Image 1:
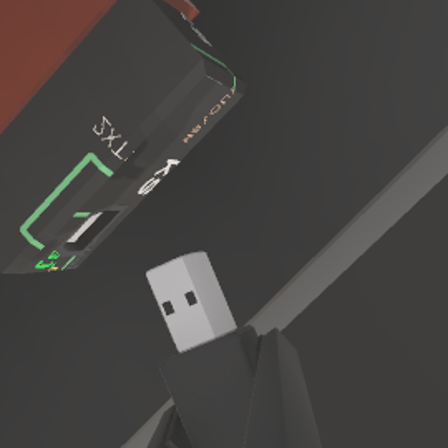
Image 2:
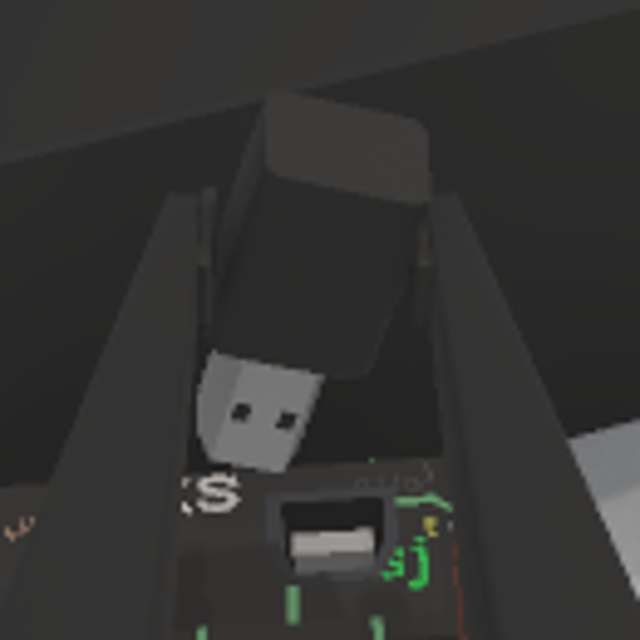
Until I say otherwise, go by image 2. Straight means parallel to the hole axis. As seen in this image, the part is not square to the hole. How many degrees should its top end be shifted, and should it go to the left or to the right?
20 degrees, to the left
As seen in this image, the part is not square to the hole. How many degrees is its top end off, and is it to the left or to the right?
20 degrees, to the right
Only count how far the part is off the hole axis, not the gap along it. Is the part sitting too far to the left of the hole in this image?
Yes
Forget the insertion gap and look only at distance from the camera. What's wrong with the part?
Too far from the camera.
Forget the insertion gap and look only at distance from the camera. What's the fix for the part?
Move it toward the camera.
